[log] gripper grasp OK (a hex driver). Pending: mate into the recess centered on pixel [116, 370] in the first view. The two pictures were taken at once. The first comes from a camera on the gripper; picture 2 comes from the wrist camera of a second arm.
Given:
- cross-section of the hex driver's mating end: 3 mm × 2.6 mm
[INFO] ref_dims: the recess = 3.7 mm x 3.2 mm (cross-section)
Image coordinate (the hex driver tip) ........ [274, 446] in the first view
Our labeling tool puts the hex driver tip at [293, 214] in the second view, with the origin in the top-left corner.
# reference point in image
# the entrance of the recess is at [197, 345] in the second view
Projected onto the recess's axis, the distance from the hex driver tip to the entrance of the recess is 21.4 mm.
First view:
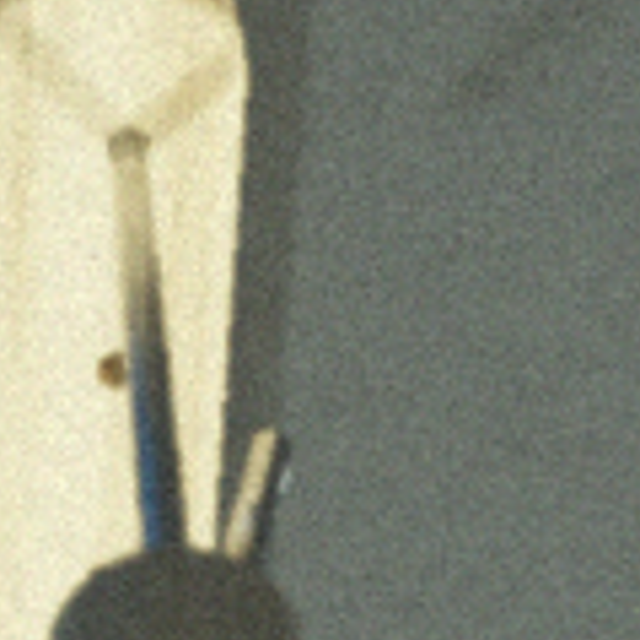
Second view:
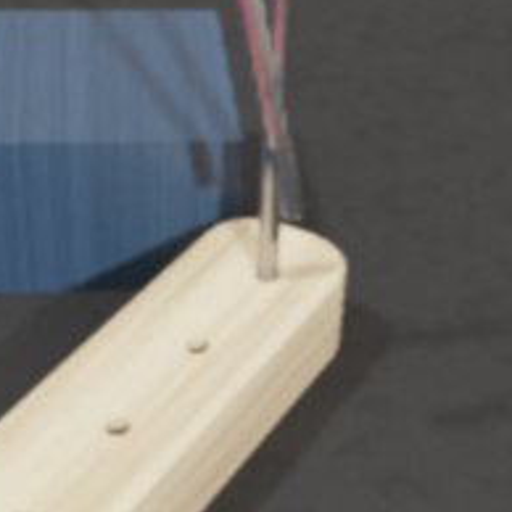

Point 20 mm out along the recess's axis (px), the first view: [123, 482]
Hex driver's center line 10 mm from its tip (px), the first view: [255, 521]
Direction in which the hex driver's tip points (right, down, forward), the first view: [0.32, -0.48, 0.82]
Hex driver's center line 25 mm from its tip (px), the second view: [253, 22]
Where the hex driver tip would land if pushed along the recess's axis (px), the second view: [284, 355]
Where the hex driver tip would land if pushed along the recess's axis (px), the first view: [253, 328]
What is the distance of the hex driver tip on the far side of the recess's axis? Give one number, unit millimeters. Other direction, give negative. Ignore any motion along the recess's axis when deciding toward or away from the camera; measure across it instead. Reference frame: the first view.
-2.3
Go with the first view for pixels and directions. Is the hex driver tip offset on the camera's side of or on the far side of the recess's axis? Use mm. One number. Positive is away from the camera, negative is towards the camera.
-2.3
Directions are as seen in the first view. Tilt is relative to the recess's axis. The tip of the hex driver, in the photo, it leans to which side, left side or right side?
right
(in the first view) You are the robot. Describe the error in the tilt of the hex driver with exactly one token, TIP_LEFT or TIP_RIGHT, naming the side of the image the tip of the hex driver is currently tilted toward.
TIP_RIGHT
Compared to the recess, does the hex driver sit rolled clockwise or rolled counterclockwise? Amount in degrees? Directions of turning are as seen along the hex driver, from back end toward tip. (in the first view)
Unclear from this view: probably between 22° clockwise and 15° counterclockwise. I'd look again from closer, or from another side.
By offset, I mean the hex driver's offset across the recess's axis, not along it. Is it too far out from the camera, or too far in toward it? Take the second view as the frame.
Too far in toward the camera, 1.3 mm.
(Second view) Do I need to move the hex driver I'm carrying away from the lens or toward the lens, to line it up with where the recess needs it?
I need to move it away from the lens.
